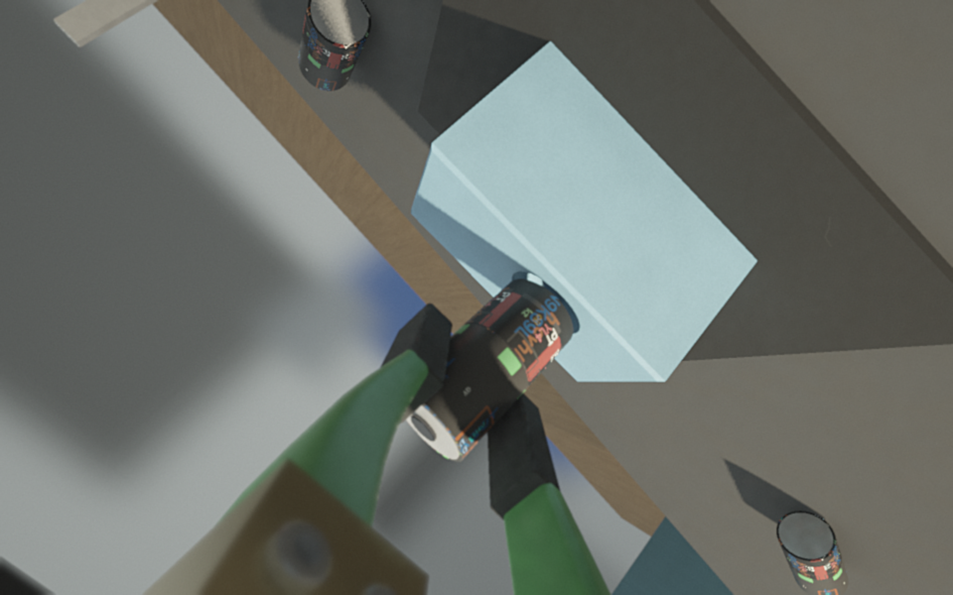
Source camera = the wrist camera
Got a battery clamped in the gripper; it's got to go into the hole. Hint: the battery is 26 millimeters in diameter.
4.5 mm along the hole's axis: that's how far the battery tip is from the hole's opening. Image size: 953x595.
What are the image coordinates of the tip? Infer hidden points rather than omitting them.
(538, 312)

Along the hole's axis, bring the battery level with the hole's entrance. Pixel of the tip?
(547, 302)

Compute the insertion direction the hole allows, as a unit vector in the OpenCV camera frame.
[0.67, -0.69, 0.28]

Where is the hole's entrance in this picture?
(544, 303)

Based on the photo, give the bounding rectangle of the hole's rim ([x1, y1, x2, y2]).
[511, 271, 580, 334]

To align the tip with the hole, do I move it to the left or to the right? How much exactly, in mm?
left, 0.5 mm

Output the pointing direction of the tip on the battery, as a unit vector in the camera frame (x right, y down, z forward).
[0.66, -0.59, 0.47]

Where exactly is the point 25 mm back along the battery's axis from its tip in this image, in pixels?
(486, 364)

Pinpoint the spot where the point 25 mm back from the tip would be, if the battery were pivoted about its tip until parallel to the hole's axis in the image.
(485, 370)

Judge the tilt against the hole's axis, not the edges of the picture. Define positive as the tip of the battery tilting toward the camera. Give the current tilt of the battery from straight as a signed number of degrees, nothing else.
-12.4

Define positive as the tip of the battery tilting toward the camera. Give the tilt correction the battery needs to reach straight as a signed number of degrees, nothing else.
12.4

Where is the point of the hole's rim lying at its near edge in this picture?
(556, 290)

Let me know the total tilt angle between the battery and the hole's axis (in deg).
12.6°
